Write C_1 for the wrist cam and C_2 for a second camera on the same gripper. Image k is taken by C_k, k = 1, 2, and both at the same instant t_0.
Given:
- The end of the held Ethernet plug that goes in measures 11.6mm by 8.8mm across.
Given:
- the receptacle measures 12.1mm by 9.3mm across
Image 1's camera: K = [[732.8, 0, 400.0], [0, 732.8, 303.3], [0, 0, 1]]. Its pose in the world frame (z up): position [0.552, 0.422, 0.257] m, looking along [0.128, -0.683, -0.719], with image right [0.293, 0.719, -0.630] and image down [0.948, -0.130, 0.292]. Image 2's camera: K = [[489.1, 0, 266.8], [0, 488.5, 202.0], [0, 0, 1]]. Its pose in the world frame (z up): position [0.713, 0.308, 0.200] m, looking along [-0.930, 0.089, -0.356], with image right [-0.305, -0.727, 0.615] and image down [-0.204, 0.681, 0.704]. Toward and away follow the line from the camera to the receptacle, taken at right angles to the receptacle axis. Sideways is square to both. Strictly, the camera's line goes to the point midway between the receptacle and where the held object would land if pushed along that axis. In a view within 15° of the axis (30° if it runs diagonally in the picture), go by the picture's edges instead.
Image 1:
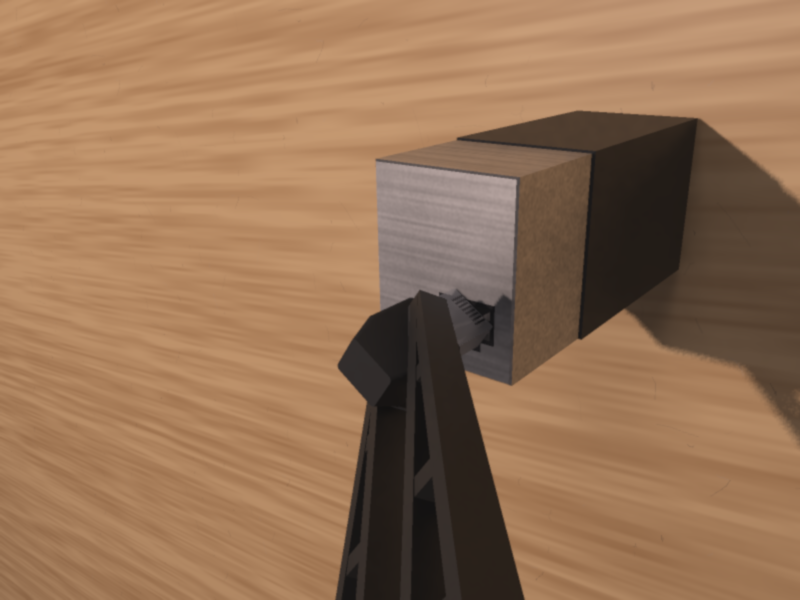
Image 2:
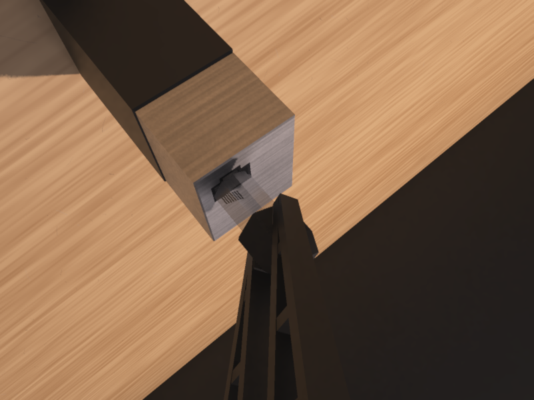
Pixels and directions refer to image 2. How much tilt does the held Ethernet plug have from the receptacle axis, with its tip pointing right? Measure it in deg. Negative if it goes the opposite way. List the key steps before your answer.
Tip at (231, 184)
10 mm back along its center line: (251, 207)
If it were straight, that would be at (251, 207)
The difference has a component of 0.0 px right
At about 3.37 px/mm, that's 0.0 / 3.37 = 0.0 mm
Its rear end leans asin(0.0 / 10) = 0° that way
Answer: 0

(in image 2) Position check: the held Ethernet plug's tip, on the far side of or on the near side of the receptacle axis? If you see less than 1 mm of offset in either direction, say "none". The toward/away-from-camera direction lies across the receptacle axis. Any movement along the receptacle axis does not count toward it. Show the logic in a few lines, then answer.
Image 2: tip at (231, 184), receptacle at (231, 182)
Image 1: tip at (467, 316), receptacle at (466, 319)
Let g be the gap along the axis, d the offset away from image 2's camera, and s the offset to the right in image 2
s ≈ -0.5 mm
In image 2 it looks 0.4 mm out along the axis: 0.9 g + 0.43 d = 0.4
In image 1 it looks -0.3 mm across the axis (down is positive): -0.92 d - 0.39 s = -0.3
Solving: g = 0.2 mm, d = 0.5 mm
Answer: none

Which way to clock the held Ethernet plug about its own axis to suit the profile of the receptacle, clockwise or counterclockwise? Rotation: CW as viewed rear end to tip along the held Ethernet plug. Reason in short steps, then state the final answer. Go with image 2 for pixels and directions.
Across its tip, its midline runs from (226, 194) to (236, 174)
Matched to the receptacle, that would run from (232, 191) to (230, 177)
So it's rolled about 33° clockwise
Answer: Counterclockwise
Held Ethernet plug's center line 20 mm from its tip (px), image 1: (408, 348)
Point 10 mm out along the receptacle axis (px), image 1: (438, 334)
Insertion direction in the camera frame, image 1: [0.63, -0.29, 0.72]
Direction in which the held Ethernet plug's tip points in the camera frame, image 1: [0.63, -0.29, 0.72]
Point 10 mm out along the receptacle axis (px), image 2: (251, 205)
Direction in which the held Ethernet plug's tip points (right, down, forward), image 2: [-0.62, -0.70, 0.36]
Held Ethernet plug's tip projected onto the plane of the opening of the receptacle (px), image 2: (231, 184)
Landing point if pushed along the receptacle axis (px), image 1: (467, 316)

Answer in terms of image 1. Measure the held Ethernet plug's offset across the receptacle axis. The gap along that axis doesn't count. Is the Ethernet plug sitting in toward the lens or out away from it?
in

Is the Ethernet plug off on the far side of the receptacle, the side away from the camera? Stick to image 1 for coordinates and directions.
No
